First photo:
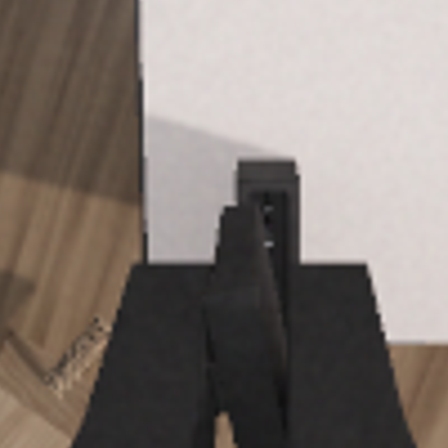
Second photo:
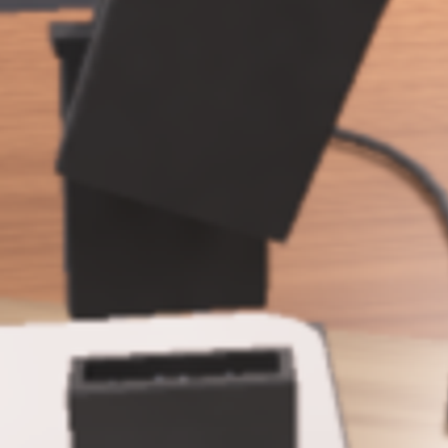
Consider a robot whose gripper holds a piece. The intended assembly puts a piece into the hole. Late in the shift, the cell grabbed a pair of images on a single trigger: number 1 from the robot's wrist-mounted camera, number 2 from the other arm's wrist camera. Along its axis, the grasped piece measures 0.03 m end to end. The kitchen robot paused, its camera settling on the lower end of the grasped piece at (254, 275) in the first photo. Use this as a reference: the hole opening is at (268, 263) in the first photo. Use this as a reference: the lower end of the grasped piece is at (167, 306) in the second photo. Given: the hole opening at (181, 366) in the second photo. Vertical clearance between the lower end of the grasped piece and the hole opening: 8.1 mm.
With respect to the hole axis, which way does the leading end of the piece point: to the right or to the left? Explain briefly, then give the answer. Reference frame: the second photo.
Leading end at (167, 306)
10 mm back along its center line: (167, 217)
If it were straight, that would be at (161, 216)
The difference has a component of 6.2 px to the right
At about 10.02 px/mm, that's 6.2 / 10.02 = 0.6 mm
Its tail end leans asin(0.6 / 10) = 3° that way, so its leading end points to the left
=> left
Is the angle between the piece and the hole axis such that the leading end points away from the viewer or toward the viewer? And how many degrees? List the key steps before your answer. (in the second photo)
If it were straight, the piece would be seen about 65° from end-on
It's seen about 63° from end-on
Its tail end leans 65 - 63 = 2° toward the viewer, so its leading end points away from the viewer
=> 2 deg away
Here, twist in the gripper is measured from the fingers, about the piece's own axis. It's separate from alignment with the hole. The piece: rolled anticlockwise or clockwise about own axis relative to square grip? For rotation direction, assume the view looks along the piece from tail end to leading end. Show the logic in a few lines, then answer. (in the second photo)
Across its leading end, its midline runs from (67, 313) to (263, 299)
Square in the fingers, that would run from (66, 305) to (266, 307)
So it's rolled about 10° anticlockwise
=> anticlockwise
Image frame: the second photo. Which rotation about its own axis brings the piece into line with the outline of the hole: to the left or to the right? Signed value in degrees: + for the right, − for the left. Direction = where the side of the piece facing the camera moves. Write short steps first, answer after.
Across its leading end, its midline runs from (67, 313) to (263, 299)
Matched to the hole, that would run from (66, 305) to (266, 307)
So it's rolled about 10° to the right
=> -10
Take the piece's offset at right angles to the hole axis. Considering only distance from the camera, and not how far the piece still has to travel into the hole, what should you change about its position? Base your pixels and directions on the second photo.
Move it farther from the camera
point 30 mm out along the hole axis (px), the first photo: (274, 350)
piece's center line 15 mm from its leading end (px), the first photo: (251, 325)
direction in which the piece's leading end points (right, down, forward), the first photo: [0.01, -0.27, 0.96]
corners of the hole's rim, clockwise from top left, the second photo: (83, 360), (278, 349), (282, 373), (80, 384)
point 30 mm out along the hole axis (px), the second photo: (165, 95)
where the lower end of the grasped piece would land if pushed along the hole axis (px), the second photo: (171, 376)
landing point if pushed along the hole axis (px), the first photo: (253, 256)
